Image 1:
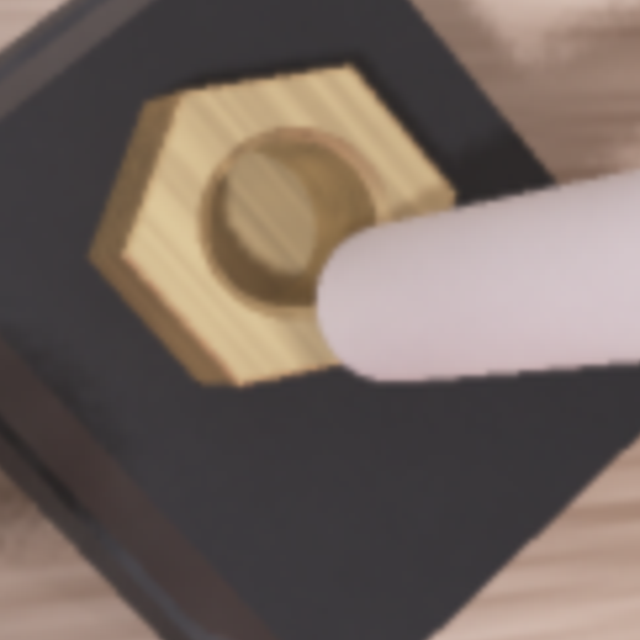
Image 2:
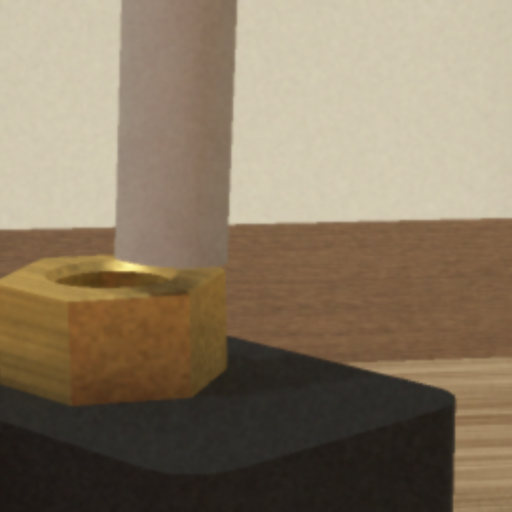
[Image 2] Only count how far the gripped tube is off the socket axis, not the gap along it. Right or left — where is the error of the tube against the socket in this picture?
Right
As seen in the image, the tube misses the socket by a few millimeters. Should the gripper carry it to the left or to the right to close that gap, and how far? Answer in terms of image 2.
To the left, 7.3 mm
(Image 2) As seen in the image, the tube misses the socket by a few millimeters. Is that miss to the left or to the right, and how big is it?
To the right, 7.3 mm
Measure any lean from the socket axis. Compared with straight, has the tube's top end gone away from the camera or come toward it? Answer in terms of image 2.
Away
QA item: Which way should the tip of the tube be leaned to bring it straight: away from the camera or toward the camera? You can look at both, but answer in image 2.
The tip should be leaned 3° away from the camera.
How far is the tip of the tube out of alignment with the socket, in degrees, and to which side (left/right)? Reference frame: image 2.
3 degrees, left
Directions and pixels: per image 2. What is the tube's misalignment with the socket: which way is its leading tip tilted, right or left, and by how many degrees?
Left, 3 degrees
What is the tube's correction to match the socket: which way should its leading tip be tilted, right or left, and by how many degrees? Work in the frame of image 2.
Right, 3 degrees
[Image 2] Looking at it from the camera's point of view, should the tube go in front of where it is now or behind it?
behind
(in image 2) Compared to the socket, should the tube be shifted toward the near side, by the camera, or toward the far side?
Toward the far side, 7.0 mm.
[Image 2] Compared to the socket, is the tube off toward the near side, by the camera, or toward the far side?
Toward the near side, 7.0 mm.
